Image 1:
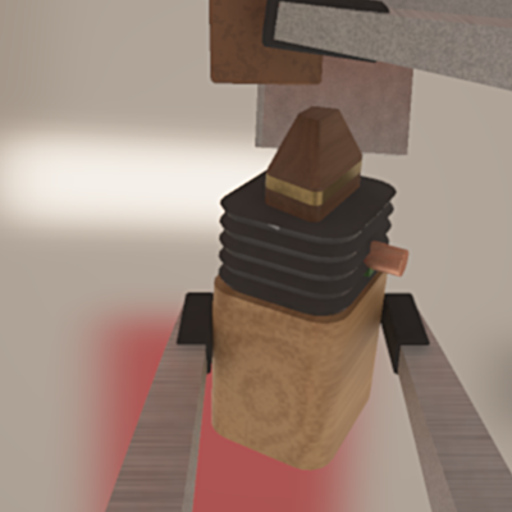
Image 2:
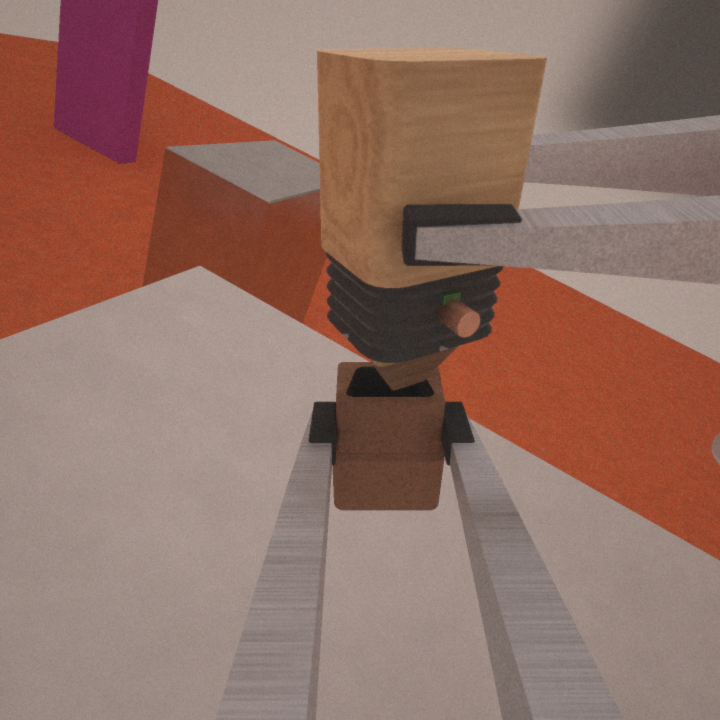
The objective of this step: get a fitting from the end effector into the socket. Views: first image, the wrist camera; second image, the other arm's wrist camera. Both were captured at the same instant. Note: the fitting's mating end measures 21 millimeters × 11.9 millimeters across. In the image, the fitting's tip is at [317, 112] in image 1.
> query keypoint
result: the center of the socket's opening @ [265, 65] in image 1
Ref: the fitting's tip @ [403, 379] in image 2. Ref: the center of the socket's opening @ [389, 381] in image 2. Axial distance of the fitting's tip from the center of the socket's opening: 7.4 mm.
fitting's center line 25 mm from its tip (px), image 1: [307, 240]
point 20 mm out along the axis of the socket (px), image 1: [264, 173]
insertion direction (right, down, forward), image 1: [0.02, -0.89, -0.45]
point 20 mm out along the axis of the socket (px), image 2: [392, 312]
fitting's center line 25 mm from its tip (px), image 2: [411, 280]
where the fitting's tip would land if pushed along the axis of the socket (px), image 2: [402, 404]
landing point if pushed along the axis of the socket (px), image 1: [320, 69]
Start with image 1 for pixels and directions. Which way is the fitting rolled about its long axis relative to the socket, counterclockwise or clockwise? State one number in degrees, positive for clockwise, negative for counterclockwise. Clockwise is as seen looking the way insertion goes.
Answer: -28
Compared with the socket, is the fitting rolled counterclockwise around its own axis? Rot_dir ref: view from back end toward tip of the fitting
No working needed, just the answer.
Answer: yes
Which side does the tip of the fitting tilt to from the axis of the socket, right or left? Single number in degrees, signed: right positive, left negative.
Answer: +2
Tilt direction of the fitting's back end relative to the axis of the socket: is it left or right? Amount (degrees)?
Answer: 2° left
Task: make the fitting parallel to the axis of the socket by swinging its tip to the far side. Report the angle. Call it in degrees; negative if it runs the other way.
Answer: -1
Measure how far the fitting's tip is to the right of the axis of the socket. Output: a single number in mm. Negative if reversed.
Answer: +9.2
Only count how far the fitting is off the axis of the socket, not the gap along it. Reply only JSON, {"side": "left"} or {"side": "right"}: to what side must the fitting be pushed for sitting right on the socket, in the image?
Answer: {"side": "left"}
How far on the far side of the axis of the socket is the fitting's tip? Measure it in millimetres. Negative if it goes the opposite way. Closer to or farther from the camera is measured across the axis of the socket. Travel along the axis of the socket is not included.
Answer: -2.2
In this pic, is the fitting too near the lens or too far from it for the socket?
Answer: Too near
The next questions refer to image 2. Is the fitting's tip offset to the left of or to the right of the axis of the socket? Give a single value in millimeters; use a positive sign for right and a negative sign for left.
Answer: +3.4
